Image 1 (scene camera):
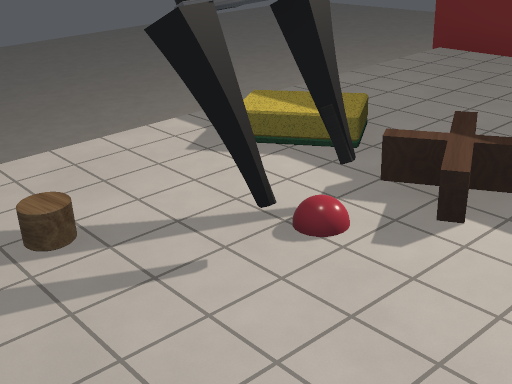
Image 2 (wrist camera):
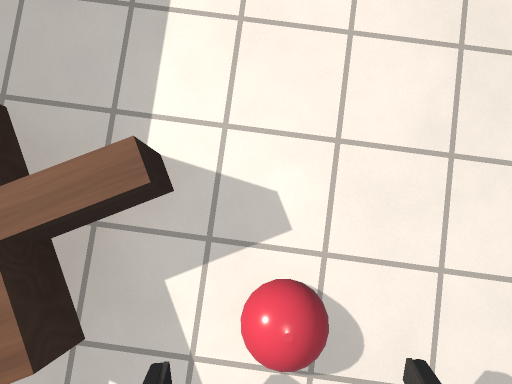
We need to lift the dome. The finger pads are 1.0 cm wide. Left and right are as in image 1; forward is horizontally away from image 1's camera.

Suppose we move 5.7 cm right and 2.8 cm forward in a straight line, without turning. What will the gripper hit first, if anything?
The cross-shaped piece
